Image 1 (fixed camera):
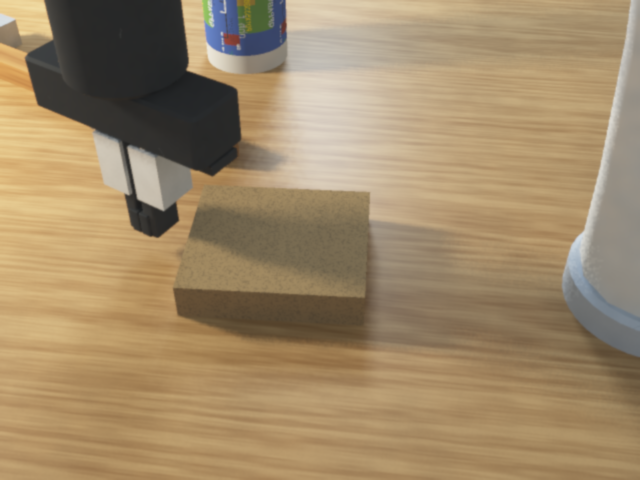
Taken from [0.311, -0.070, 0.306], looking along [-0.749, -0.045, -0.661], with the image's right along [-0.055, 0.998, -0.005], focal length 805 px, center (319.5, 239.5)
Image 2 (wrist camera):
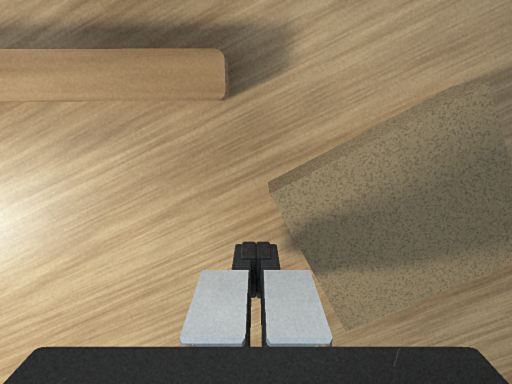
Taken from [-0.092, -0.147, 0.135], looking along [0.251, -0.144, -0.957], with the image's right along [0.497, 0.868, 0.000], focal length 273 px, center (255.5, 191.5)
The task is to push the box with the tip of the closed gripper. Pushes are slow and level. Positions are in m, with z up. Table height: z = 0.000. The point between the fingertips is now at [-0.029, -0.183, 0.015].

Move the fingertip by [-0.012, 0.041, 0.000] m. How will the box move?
It slides, and turns clockwise by about 20° (seen from above).

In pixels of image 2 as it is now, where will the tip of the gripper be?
[319, 202]

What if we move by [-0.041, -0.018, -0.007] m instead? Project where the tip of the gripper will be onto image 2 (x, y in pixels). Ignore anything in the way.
[184, 206]

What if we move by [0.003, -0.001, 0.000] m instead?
[257, 266]

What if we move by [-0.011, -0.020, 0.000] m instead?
[210, 261]

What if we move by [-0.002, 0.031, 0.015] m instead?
[315, 243]

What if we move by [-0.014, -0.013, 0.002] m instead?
[219, 252]

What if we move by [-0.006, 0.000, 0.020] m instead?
[248, 274]
